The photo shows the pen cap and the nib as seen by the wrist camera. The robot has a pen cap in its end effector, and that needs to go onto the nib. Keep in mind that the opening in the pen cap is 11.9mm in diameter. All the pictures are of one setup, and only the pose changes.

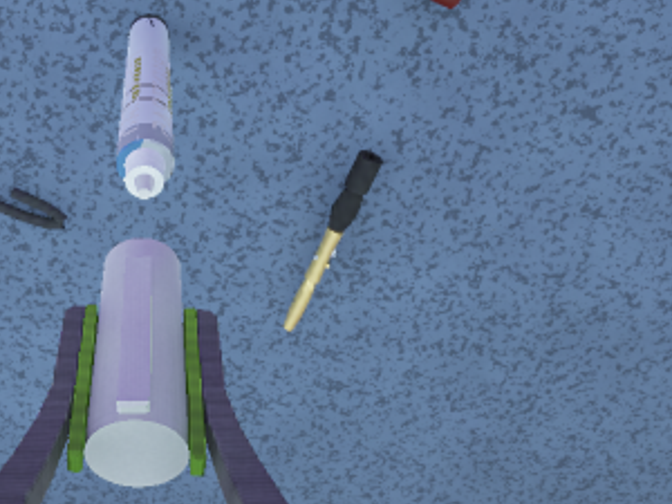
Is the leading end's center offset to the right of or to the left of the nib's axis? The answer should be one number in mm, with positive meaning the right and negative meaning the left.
0.0
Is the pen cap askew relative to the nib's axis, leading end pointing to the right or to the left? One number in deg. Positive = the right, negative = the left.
0
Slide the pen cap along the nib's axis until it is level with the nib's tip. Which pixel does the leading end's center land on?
(144, 194)

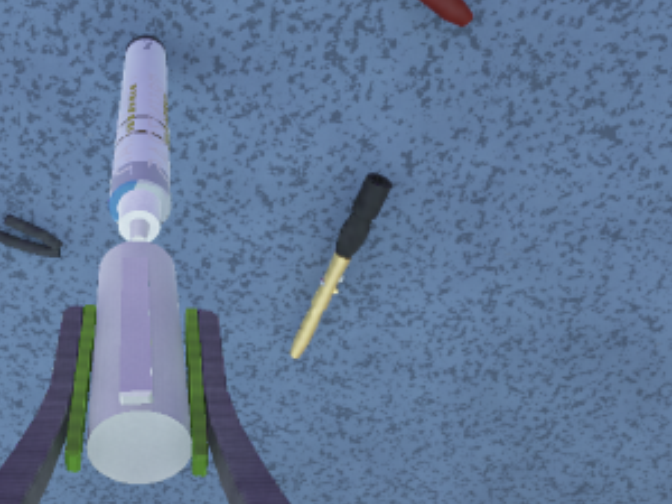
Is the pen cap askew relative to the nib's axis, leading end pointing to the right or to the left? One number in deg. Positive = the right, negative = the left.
-2
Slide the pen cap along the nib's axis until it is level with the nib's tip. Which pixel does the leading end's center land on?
(138, 234)

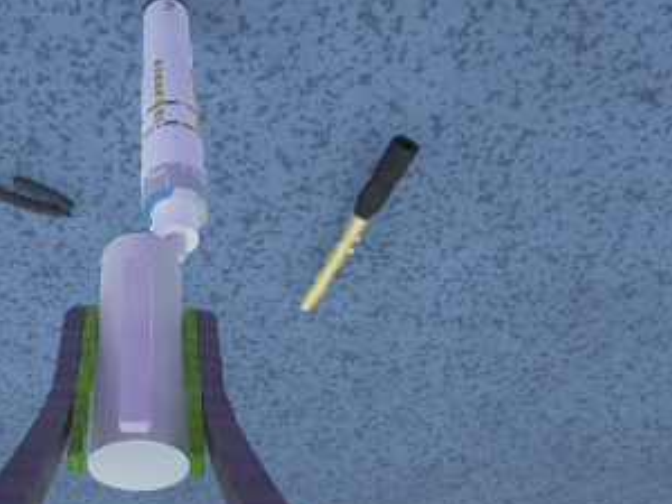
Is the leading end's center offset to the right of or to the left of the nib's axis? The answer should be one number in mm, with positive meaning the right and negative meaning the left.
-7.5
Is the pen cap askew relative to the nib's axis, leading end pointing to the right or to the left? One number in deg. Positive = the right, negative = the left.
0
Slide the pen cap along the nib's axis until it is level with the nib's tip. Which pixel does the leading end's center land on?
(140, 251)

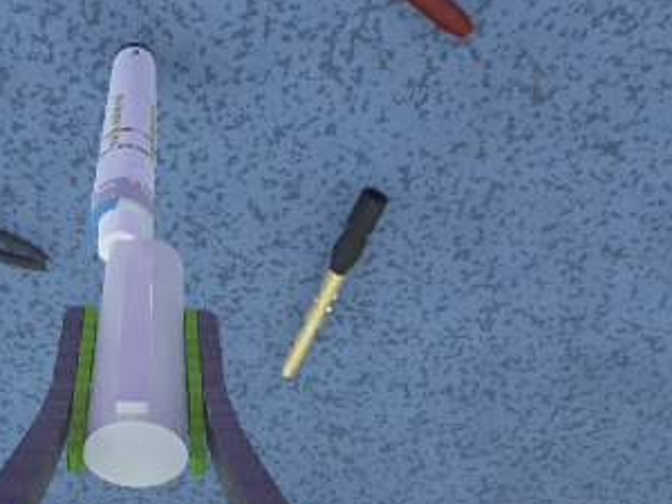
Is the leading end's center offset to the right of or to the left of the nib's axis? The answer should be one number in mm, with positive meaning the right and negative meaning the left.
5.4
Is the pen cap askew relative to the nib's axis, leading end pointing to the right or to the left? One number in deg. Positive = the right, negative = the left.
1
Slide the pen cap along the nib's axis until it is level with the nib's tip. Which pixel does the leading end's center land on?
(144, 259)

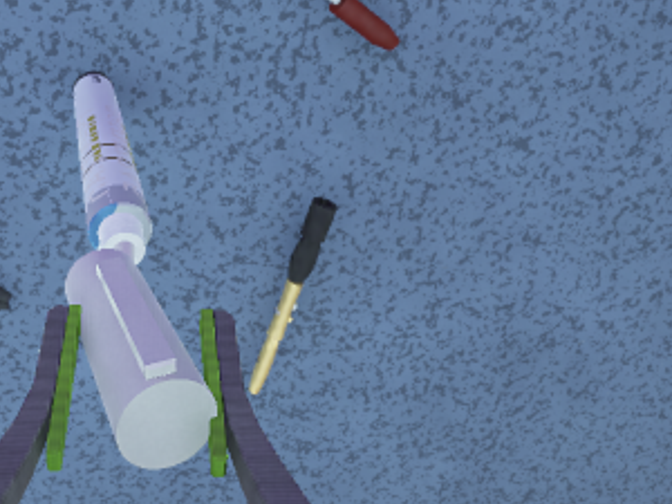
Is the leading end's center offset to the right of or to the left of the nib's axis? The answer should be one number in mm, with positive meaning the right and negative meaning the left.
-5.7
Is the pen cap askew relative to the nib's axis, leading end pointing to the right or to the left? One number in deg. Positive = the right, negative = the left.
-10
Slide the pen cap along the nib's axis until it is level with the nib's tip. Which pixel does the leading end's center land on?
(100, 265)

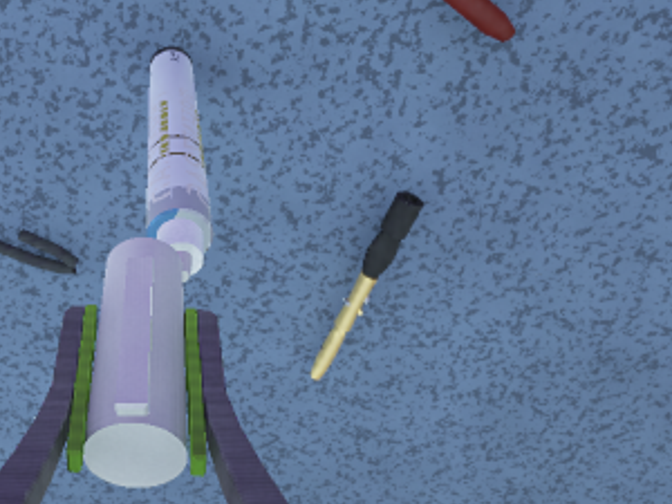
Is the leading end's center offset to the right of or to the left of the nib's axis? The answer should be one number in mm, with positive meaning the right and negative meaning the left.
-7.8
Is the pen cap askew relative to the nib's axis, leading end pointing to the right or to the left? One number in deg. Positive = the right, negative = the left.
1
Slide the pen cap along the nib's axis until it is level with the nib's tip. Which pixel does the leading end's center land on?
(144, 265)

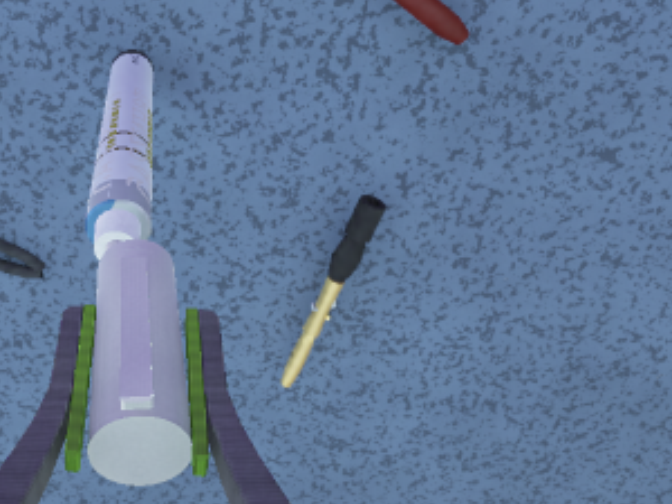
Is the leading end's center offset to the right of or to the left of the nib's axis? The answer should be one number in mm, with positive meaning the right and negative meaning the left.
4.5
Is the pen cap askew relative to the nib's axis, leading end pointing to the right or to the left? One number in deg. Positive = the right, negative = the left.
-2
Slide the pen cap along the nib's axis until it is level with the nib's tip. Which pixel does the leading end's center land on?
(136, 262)
